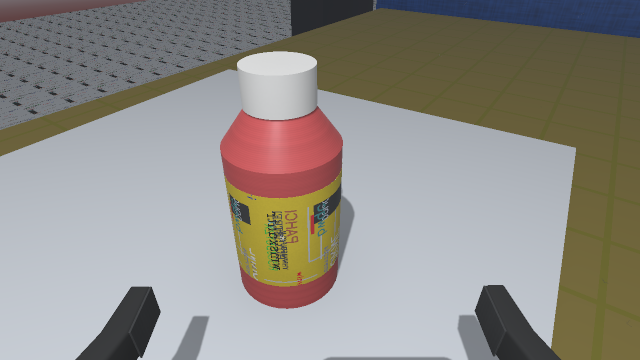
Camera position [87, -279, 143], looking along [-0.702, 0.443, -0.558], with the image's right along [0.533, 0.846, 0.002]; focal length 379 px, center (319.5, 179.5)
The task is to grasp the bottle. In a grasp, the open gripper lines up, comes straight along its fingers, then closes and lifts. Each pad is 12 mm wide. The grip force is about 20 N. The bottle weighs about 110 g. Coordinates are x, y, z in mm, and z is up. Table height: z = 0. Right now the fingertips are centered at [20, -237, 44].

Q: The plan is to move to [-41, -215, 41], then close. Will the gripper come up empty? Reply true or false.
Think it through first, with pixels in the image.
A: Open fingertips: [177, 192] and [400, 191]
Their height above the table: 41 mm
Way in: clear.
The fingers overlap it by 33 mm from their tips.
Width at the pads: 47 mm
Once gripped, the pads press on it head-on.
Weight: about 110 g
Center of mass: [285, 197]
The pads can hold that.
Answer: false

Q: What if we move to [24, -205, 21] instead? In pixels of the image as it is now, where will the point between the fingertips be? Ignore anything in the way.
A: [395, 311]
